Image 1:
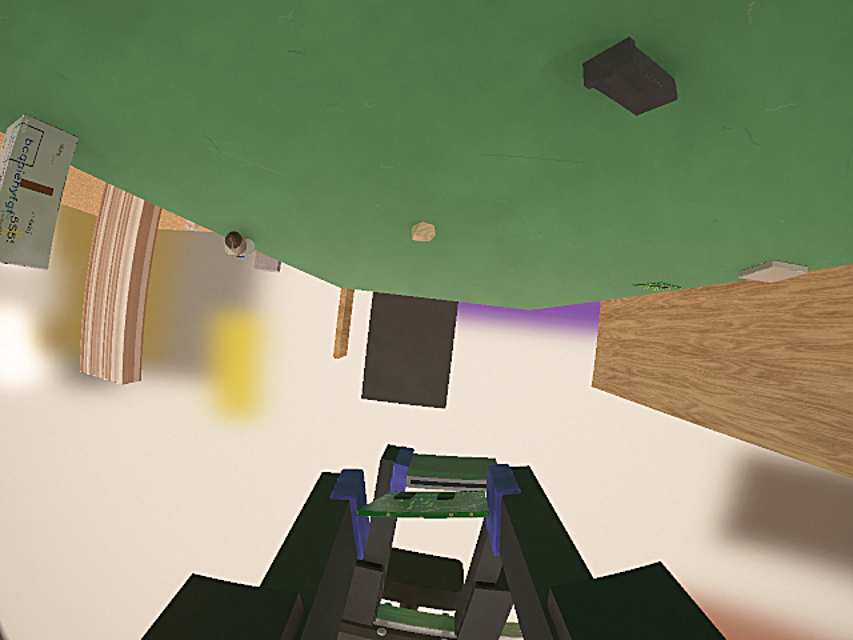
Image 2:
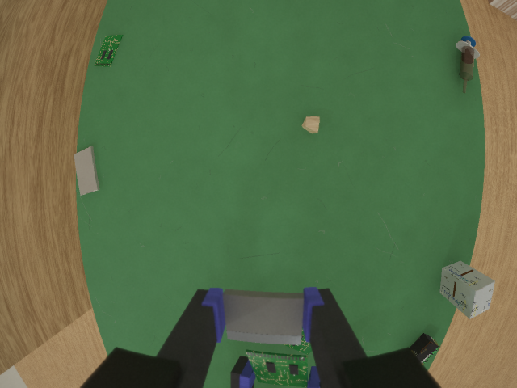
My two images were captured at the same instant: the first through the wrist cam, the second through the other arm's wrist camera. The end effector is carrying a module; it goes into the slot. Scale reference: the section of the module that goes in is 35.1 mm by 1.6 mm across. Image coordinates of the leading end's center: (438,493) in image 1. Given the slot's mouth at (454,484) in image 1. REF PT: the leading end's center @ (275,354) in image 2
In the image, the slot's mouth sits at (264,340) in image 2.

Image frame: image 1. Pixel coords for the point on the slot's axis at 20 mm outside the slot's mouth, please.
(454,504)

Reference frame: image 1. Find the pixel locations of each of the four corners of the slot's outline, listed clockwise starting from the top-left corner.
(410,479), (497,484), (497,488), (410,483)

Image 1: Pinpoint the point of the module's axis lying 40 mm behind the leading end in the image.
(425,510)

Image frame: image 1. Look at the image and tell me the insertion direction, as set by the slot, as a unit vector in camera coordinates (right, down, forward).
[0.05, 0.07, 1.00]

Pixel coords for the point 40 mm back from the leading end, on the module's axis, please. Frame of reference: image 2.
(281,380)

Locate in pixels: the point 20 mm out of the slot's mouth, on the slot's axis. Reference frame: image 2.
(265,363)

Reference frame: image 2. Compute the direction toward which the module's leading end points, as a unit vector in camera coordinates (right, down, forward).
[-0.13, -0.93, -0.34]

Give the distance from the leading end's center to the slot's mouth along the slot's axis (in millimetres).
11 mm

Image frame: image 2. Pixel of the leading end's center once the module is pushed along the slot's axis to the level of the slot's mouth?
(275,340)

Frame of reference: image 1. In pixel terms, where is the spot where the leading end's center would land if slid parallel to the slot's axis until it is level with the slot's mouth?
(439,482)

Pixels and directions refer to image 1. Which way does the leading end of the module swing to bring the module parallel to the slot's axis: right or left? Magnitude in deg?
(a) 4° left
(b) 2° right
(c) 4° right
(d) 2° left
a

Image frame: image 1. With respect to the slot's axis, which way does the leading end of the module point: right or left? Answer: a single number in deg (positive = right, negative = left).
4

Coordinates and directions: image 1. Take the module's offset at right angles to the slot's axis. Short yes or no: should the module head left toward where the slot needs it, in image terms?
No

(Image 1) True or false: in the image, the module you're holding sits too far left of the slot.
True

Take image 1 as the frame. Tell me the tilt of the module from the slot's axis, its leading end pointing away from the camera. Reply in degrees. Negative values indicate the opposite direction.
16

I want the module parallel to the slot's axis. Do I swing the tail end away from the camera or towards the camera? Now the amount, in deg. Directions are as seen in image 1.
Away, 16°

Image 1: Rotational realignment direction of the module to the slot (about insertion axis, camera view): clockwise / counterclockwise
clockwise

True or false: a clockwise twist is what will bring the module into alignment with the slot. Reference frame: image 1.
True

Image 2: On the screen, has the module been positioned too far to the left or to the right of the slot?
It has been positioned too far to the right.
